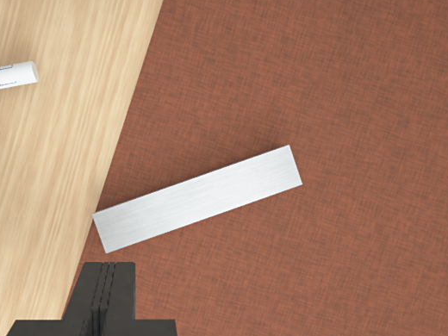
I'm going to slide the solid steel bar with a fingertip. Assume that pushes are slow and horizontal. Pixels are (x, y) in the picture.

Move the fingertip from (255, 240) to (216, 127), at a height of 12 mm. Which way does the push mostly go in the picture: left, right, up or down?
up

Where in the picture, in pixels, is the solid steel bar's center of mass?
(195, 198)

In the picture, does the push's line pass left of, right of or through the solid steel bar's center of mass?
Right of it

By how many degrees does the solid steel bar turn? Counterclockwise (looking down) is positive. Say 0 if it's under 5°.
45
